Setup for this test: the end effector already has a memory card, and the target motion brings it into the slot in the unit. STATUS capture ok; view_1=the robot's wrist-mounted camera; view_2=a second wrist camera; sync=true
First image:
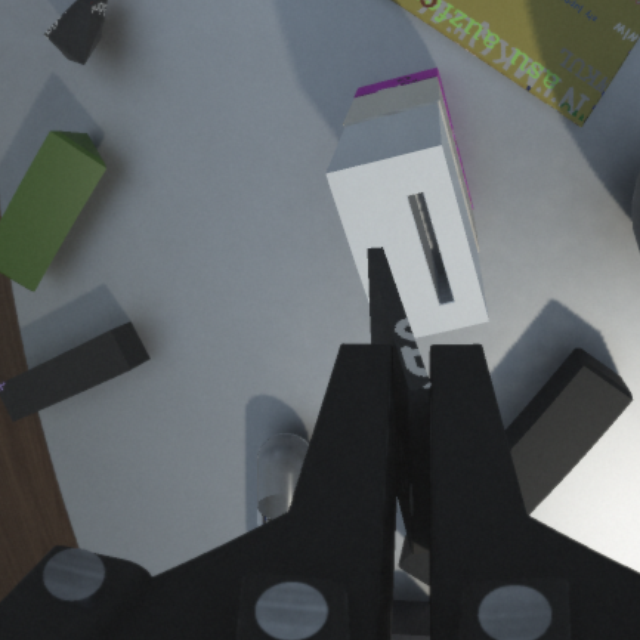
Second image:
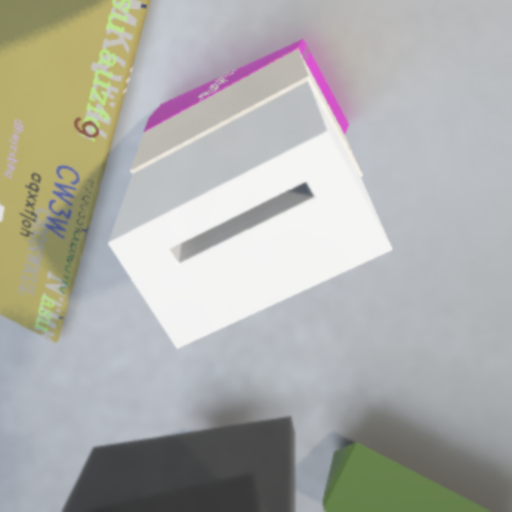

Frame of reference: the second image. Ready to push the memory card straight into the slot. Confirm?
No. Swing the memory card's back end 5 degrees right and 10 degrees to the far side, pivoting on its leading end. Twist it 15 degrees counterclockwise, as seen from its back end. Move the memory card 5.7 mm right and 9.8 mm to the near side. Then guide it straight in.
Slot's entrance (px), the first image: (431, 251)
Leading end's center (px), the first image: (377, 324)
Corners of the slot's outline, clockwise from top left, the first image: (407, 196), (422, 192), (454, 301), (439, 304)
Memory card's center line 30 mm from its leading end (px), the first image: (417, 467)
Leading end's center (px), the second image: (191, 439)
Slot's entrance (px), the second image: (240, 224)
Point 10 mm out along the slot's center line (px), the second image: (241, 252)
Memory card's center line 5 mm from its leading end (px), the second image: (186, 462)
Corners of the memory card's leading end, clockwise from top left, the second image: (93, 446), (291, 415), (295, 432), (98, 462)
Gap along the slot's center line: 39.8 mm
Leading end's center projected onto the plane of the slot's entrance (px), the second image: (204, 277)
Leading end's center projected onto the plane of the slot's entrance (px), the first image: (390, 213)
